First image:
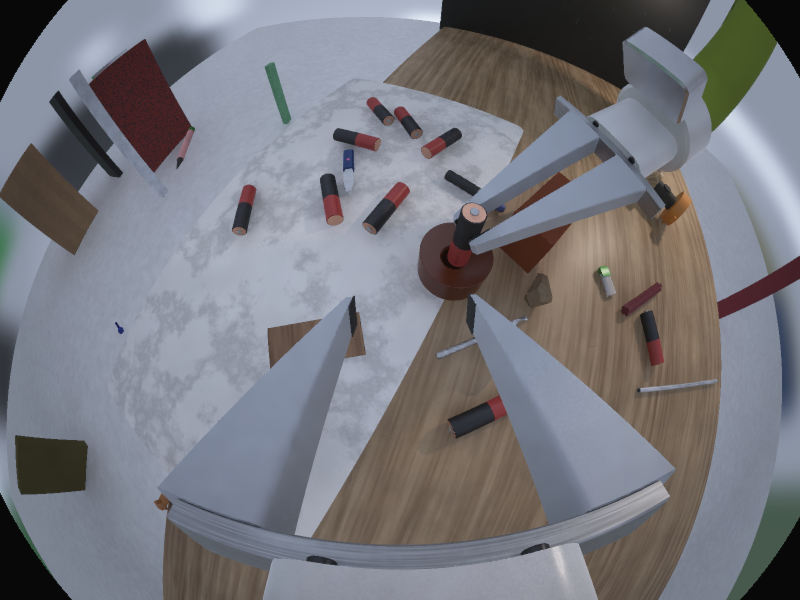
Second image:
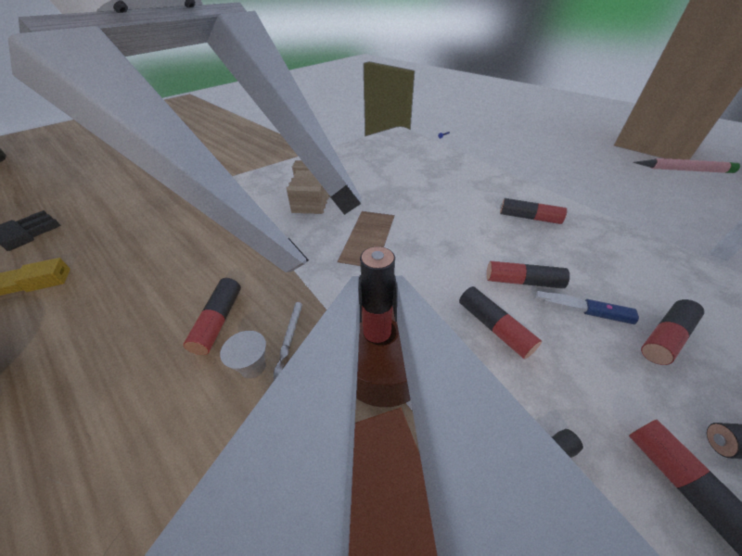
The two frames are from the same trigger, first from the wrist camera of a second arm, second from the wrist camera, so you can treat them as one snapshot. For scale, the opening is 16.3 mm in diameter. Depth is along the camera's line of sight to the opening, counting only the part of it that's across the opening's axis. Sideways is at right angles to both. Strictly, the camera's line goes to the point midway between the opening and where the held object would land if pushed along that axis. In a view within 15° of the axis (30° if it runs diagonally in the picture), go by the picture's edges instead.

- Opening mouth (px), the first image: [453, 257]
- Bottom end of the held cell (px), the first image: [457, 257]
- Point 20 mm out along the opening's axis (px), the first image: [459, 241]
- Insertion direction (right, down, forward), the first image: [-0.03, 0.35, 0.94]
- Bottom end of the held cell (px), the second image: [377, 331]
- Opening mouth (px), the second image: [380, 330]
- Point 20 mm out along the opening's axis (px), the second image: [381, 305]
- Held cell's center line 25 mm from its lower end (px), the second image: [377, 298]
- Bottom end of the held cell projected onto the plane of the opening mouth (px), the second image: [377, 333]
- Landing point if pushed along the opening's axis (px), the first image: [457, 258]
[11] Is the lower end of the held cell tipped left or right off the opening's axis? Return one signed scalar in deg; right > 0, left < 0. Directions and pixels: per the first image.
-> 1
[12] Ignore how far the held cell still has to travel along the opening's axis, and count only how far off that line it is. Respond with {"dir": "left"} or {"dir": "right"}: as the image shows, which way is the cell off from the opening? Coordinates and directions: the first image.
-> {"dir": "right"}
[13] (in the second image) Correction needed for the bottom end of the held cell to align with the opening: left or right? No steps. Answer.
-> Right
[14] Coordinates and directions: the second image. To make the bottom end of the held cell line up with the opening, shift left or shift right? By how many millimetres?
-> 2 mm right
